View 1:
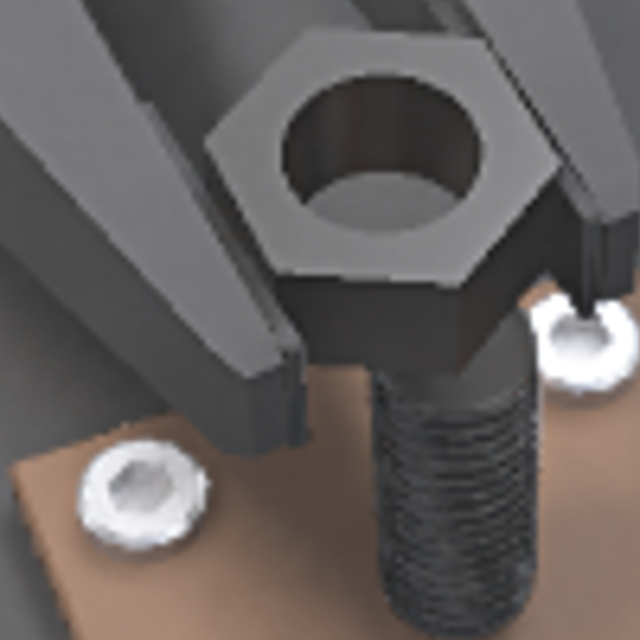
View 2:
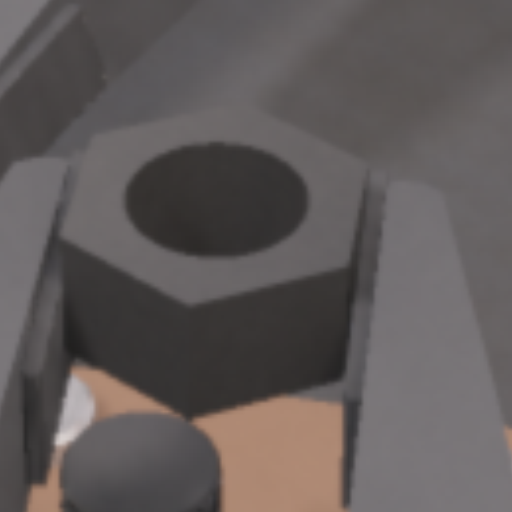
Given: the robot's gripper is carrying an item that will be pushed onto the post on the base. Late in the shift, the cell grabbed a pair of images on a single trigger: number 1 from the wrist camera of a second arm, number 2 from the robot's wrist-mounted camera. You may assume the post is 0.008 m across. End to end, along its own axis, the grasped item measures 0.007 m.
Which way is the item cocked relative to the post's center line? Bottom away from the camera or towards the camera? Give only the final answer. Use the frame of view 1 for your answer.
away
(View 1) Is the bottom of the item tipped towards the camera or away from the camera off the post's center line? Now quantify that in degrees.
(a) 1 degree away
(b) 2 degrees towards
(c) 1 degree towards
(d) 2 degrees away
d
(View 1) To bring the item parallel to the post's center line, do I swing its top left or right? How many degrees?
left, 1 degree
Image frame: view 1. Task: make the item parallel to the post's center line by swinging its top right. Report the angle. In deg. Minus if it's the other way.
-1
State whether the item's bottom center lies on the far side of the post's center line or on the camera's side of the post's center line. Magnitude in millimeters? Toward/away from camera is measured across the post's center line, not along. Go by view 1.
camera's side, 2.0 mm
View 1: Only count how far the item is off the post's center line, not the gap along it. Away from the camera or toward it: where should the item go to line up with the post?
Away from it
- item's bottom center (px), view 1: (383, 249)
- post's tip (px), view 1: (453, 342)
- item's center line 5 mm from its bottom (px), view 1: (382, 178)
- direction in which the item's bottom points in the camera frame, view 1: [0.01, 0.63, 0.78]
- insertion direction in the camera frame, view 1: [0.02, 0.66, 0.75]
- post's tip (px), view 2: (140, 465)
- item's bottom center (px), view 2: (215, 316)
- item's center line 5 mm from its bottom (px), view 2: (216, 230)
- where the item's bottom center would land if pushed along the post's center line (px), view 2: (216, 464)
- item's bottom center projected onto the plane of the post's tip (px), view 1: (388, 379)
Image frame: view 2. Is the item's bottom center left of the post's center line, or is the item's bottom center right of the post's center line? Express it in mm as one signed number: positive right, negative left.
3.6
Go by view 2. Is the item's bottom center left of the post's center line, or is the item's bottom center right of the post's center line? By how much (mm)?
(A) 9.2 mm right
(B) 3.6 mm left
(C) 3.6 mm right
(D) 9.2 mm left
C
